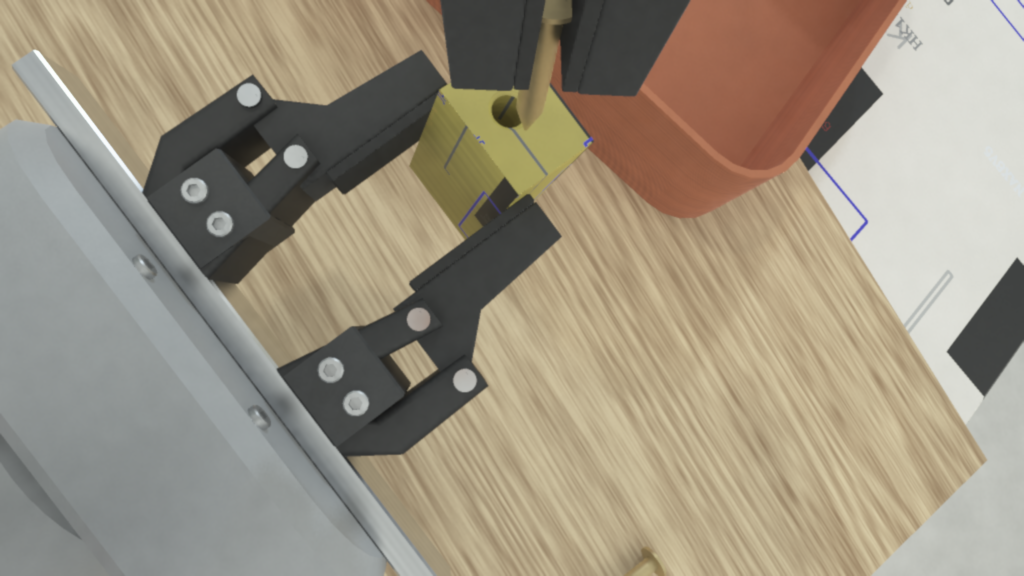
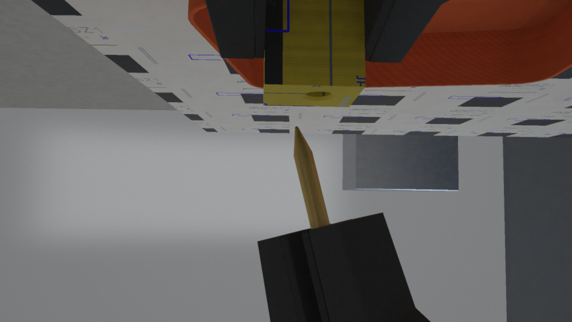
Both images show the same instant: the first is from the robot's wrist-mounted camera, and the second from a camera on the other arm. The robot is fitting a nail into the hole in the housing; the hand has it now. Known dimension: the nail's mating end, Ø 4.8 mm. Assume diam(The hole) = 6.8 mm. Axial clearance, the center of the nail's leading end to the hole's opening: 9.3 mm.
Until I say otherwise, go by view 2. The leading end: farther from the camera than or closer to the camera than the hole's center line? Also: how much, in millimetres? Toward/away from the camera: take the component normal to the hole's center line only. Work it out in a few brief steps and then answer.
View 2: leading end at (296, 126), hole at (318, 96)
View 1: leading end at (525, 128), hole at (509, 109)
Let g be the gap along the axis, d the offset away from view 2's camera, and s the offset to the right in view 2
s ≈ -5.7 mm
In view 2 it looks 7.5 mm out along the axis: 0.96 g + 0.28 d + 0.01 s = 7.5
In view 1 it looks -1.2 mm out along the axis: 0.46 g + 0.86 d + 0.22 s = -1.2
Solving: g = 9.3 mm, d = -4.9 mm
Final answer: 4.9 mm closer

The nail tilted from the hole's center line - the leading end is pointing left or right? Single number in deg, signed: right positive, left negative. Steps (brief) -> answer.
Leading end at (296, 126)
20 mm back along its center line: (314, 203)
If it were straight, that would be at (296, 205)
The difference has a component of 18.6 px right
At about 4.05 px/mm, that's 18.6 / 4.05 = 4.6 mm
Its tail end leans asin(4.6 / 20) = 13° that way, so its leading end points left
Final answer: -13

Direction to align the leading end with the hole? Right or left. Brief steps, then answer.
Leading end at (296, 126), hole at (318, 96)
Gap along the axis ≈ 9.3 mm
Pushed straight in, it lands at (296, 91)
Its miss has a component of 22.0 px left
Scale that way ≈ 3.82 px/mm
Offset = 22.0 / 3.82 = 5.8 mm
Final answer: Right

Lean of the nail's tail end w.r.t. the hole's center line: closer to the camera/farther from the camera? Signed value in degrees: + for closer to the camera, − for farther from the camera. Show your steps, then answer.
If it were straight, the nail would be seen about 78° from end-on
It's seen about 77° from end-on
Its tail end leans 78 - 77 = 1° closer to the camera, so its leading end points farther from the camera
Final answer: 1
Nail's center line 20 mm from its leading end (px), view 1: (539, 61)
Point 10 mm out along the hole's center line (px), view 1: (523, 88)
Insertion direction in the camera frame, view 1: [-0.26, 0.18, 0.95]
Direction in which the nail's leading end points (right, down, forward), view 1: [-0.09, 0.34, 0.94]
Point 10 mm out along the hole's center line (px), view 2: (318, 132)
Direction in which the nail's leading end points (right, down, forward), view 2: [-0.23, -0.96, 0.15]
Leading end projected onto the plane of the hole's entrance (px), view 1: (512, 146)

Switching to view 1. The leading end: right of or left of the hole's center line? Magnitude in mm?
0.6 mm right

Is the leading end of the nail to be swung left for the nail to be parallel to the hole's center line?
Yes

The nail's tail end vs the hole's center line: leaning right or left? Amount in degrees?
10 degrees left
